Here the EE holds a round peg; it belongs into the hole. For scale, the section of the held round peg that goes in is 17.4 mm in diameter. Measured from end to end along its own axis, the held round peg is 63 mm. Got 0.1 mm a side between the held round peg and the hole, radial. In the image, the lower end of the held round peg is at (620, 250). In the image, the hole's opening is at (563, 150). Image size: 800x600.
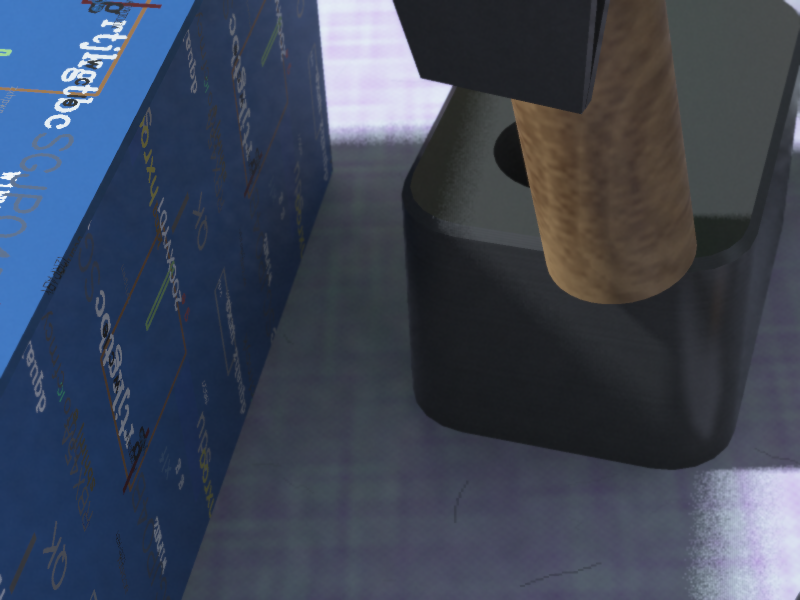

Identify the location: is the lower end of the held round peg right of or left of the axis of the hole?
right
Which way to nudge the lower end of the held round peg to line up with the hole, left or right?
left
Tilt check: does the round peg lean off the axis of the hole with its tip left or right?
right
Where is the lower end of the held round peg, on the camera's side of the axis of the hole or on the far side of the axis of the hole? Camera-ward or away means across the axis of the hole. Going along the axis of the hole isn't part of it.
camera's side
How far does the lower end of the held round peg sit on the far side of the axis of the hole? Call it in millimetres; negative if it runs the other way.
-21.3
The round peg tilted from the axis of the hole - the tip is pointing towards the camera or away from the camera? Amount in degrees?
away, 4°
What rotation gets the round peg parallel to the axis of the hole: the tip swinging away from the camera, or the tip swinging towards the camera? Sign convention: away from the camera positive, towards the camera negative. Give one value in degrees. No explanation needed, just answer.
-4
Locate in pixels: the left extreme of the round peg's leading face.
(546, 256)
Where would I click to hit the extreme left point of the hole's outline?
(493, 148)
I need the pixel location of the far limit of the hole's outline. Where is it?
(565, 110)
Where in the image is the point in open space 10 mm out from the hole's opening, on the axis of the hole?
(564, 84)
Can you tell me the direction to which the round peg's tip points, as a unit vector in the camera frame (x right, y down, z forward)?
[0.21, 0.70, 0.68]
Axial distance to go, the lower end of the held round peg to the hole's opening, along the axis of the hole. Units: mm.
1.6 mm
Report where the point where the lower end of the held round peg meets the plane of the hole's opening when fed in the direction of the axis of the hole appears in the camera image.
(620, 261)
